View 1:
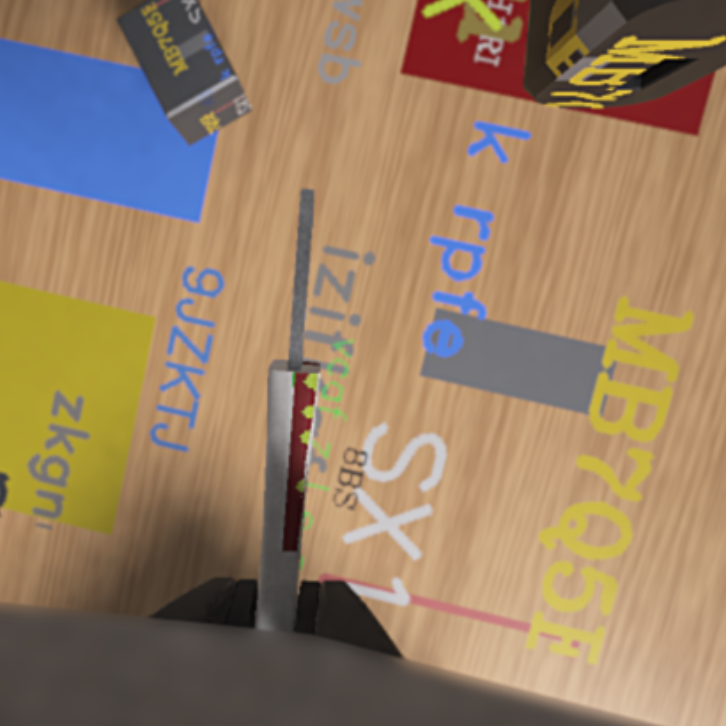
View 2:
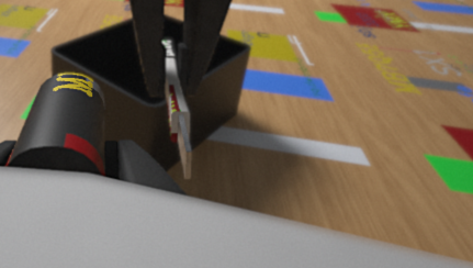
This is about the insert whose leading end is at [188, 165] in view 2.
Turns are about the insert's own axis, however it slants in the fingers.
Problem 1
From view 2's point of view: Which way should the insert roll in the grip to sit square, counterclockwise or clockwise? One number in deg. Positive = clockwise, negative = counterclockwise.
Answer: 3
